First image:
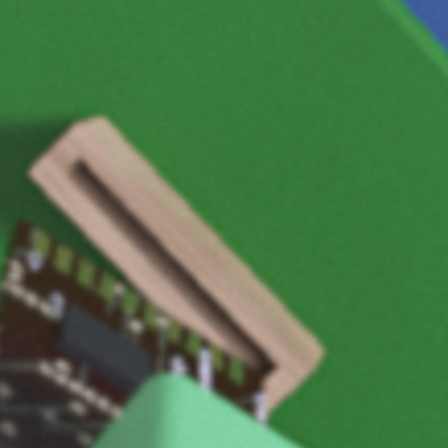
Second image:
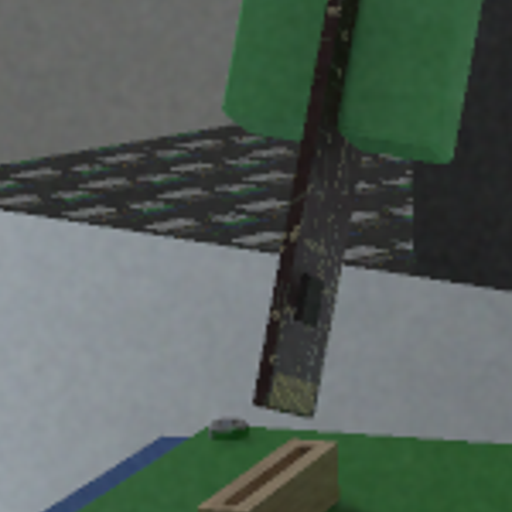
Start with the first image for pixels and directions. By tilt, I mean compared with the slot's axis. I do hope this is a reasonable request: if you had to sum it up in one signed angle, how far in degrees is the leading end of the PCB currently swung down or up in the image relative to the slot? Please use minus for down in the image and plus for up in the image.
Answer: +18°
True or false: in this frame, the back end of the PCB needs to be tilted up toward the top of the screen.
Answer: True
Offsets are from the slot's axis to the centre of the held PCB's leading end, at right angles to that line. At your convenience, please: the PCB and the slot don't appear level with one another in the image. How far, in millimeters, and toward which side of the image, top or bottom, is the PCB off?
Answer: Toward the bottom, 1.6 mm
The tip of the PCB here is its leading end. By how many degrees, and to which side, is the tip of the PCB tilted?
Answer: 9° to the left
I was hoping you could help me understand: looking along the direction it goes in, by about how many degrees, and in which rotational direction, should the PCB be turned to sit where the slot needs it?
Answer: 7° clockwise
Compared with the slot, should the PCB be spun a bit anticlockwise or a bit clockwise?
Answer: clockwise
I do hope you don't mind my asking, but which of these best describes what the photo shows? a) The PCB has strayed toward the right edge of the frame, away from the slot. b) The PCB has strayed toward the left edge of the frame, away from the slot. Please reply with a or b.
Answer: b
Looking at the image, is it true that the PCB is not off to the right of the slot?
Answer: Yes
